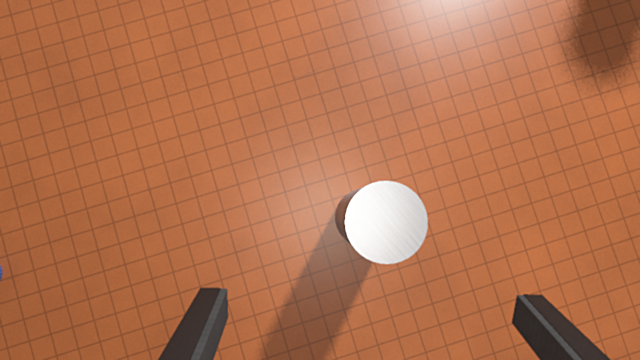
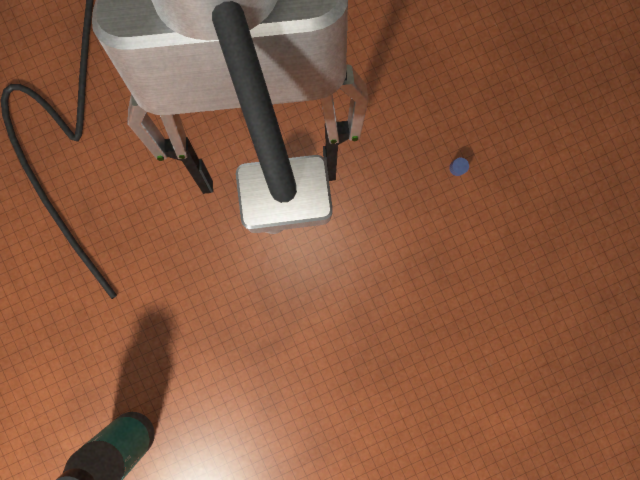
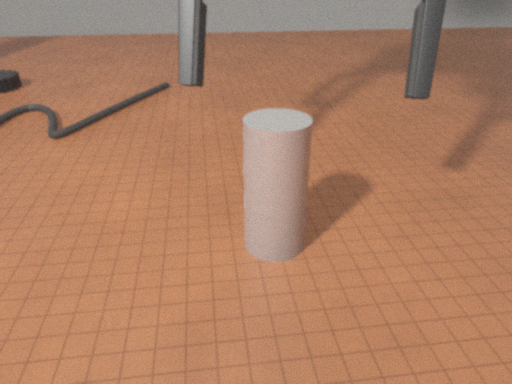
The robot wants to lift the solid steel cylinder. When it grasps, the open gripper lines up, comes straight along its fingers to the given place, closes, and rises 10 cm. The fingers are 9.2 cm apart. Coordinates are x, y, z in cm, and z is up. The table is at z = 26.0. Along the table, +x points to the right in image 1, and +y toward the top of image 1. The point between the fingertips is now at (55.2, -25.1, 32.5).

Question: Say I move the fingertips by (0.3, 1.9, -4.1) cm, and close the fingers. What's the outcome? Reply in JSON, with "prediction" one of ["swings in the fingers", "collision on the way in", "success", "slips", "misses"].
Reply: {"prediction": "success"}
